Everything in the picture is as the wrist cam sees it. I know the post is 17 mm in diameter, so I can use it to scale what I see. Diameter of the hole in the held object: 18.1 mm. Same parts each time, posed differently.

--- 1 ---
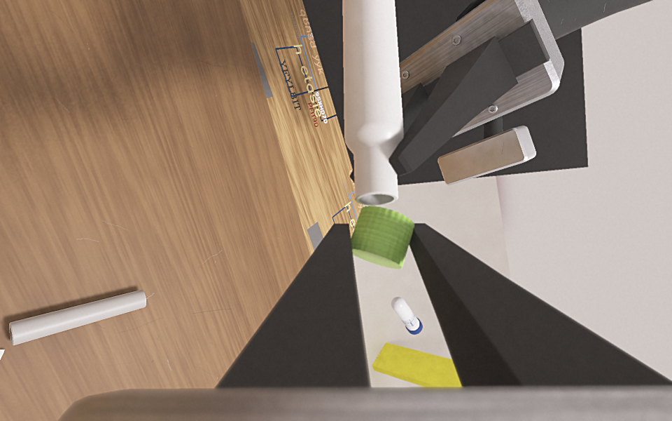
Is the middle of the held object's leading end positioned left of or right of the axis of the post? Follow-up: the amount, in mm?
4 mm right
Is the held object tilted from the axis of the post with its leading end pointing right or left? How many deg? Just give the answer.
19.3° right
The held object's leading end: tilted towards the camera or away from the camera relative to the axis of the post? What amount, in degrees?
3.6° away
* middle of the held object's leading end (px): (387, 217)
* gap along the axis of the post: 6 mm

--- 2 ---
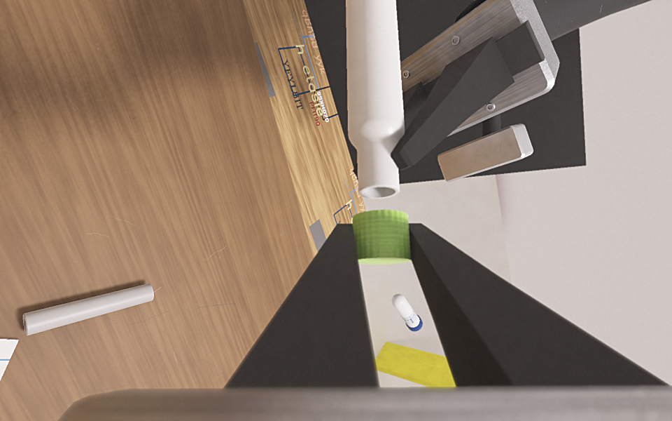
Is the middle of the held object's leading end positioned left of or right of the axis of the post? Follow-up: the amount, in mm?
0 mm
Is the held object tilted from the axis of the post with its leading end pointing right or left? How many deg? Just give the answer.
0.0°
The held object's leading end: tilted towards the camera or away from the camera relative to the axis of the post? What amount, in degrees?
0.0°
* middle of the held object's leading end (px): (379, 217)
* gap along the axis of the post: 10 mm

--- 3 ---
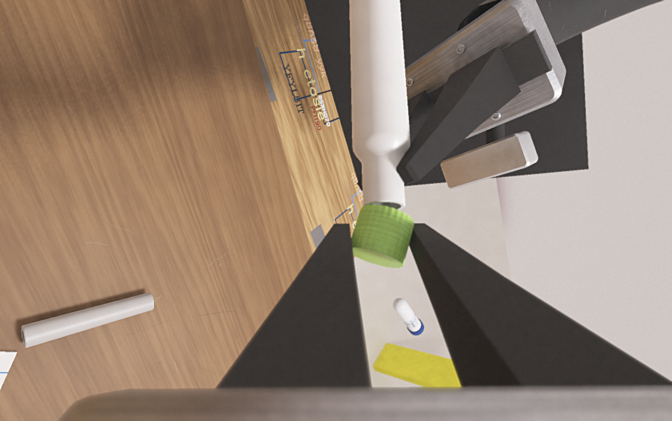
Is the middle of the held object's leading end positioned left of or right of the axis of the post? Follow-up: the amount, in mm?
1 mm right
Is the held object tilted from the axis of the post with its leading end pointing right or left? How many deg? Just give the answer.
17.3° right
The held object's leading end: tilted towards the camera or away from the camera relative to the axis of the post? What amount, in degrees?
7.0° away
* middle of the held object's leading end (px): (386, 216)
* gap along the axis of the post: 4 mm

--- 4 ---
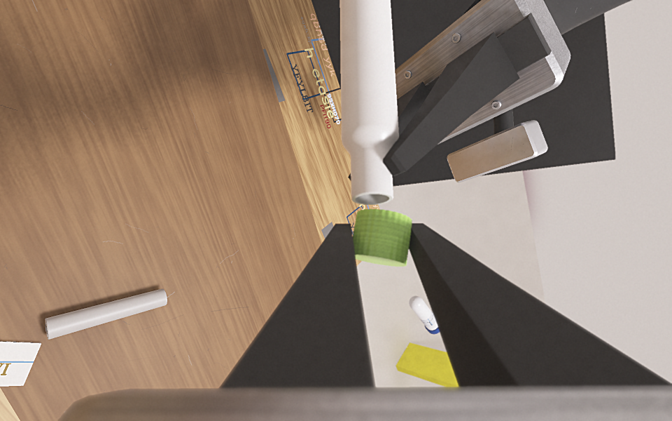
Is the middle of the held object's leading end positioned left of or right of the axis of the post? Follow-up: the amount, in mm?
4 mm right
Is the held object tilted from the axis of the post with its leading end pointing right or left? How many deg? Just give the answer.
10.7° right
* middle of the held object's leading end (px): (384, 217)
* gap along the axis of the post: 7 mm

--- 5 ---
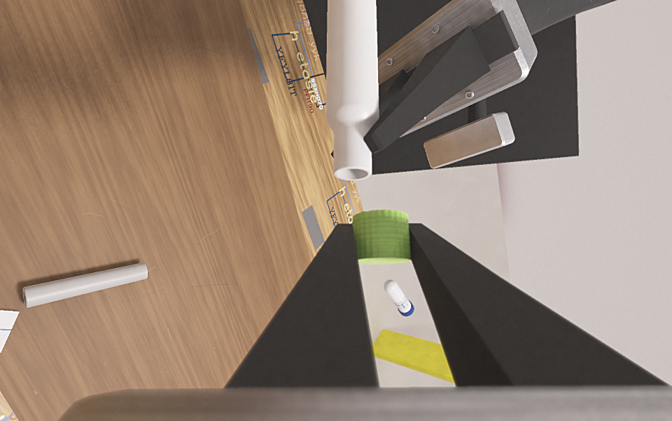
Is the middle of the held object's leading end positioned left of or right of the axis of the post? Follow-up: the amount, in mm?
11 mm right
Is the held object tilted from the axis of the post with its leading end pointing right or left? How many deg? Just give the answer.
0.9° left
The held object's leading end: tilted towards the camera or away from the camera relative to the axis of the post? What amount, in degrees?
1.8° away
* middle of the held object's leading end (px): (379, 217)
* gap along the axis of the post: 21 mm
